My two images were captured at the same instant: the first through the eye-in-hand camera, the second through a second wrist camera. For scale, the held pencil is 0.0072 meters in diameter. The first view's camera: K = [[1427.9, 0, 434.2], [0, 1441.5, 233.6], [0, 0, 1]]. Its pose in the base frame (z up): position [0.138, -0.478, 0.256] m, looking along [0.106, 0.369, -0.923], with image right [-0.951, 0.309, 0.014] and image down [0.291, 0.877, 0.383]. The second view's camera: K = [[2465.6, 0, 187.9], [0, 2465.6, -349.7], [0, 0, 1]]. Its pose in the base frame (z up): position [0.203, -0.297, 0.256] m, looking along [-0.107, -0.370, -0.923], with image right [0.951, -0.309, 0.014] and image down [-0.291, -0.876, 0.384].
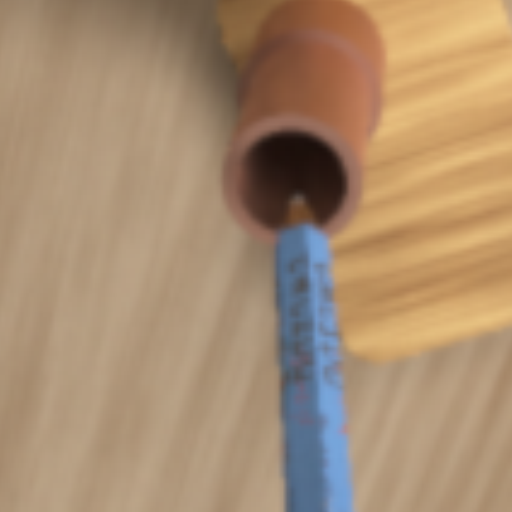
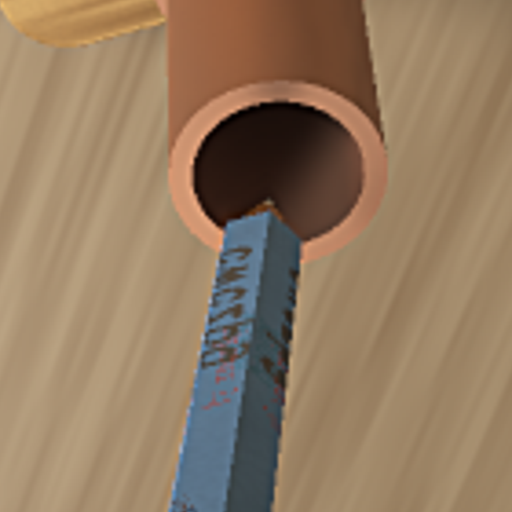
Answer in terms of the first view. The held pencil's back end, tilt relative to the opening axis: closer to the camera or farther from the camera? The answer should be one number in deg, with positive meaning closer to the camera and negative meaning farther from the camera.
-13
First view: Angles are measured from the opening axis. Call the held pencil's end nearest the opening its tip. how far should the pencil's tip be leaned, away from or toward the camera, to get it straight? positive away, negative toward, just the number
+13°
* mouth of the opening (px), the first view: (291, 183)
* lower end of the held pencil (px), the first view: (297, 196)
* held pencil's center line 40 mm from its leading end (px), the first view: (312, 409)
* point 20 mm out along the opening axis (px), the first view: (279, 241)
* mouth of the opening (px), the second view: (278, 174)
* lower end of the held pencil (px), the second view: (267, 204)
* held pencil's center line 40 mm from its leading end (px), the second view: (235, 413)
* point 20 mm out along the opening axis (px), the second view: (290, 320)
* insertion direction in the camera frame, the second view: [-0.01, -0.38, 0.92]
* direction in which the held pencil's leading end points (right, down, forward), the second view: [0.09, -0.14, 0.99]
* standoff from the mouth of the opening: 4.5 mm
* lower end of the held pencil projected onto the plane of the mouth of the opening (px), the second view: (265, 173)
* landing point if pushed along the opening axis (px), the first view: (300, 184)
